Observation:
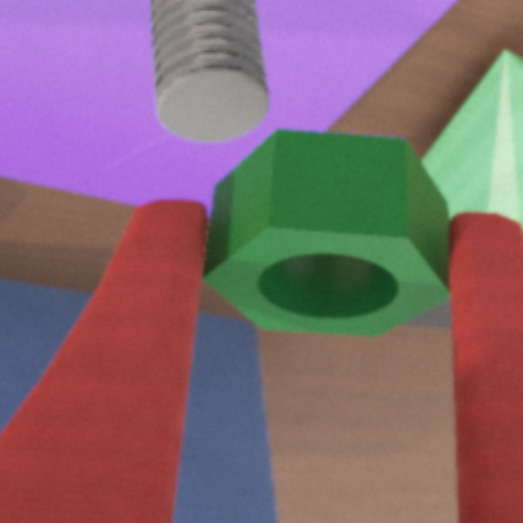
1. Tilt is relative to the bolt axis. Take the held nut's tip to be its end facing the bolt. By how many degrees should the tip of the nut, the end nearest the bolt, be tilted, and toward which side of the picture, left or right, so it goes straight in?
10.5° to the left
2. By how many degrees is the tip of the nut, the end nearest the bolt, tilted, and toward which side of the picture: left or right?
10.5° to the right
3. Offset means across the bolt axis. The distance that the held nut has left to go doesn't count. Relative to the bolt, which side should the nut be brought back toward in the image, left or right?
Left
